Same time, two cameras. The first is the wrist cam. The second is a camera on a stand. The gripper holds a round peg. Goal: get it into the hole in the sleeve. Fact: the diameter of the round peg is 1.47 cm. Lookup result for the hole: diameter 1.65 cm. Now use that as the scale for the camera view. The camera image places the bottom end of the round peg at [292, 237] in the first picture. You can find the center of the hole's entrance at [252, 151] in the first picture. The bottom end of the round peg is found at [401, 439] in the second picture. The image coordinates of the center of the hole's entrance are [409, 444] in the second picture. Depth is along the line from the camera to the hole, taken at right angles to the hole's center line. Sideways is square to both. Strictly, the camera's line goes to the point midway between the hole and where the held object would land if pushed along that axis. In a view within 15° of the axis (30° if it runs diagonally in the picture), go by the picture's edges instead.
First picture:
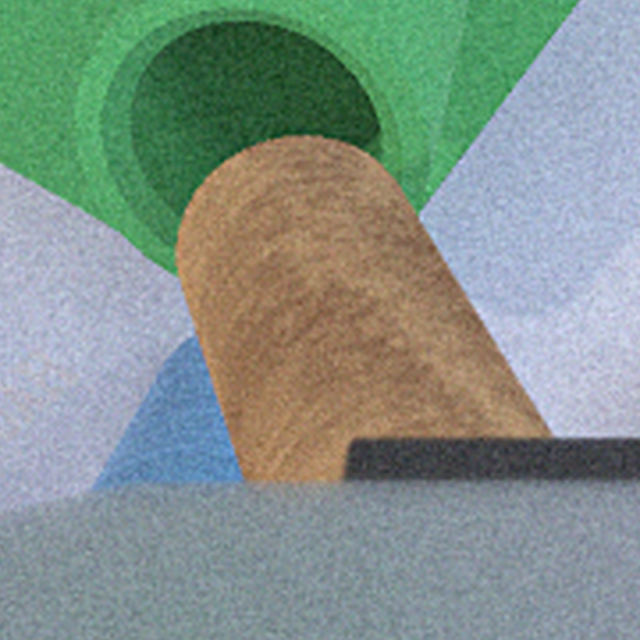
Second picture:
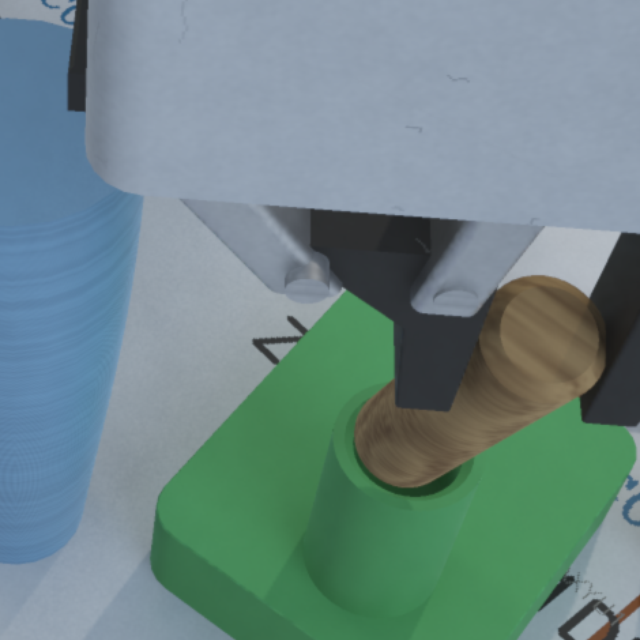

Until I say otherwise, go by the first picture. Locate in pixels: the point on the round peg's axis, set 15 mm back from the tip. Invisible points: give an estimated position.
[343, 349]
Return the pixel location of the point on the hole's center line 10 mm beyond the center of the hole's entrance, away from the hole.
[221, 231]
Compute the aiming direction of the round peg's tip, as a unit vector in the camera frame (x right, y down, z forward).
[-0.30, -0.51, 0.80]
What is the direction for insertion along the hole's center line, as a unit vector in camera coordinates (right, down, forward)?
[0.06, -0.61, 0.79]
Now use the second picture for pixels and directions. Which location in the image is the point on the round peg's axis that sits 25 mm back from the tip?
[451, 403]
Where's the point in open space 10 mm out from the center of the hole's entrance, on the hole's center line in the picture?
[422, 407]
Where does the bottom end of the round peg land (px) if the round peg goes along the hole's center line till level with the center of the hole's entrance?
[393, 462]
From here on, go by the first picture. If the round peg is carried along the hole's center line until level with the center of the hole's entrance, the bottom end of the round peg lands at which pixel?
[308, 187]
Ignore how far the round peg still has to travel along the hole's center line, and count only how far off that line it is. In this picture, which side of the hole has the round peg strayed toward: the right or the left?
It has strayed toward the right.
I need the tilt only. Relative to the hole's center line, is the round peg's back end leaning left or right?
Right
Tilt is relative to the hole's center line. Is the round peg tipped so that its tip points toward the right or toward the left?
Its tip points toward the left.
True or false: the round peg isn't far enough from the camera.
False
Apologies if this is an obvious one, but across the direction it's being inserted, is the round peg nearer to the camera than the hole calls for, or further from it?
further
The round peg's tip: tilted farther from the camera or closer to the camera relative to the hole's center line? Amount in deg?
13 deg farther
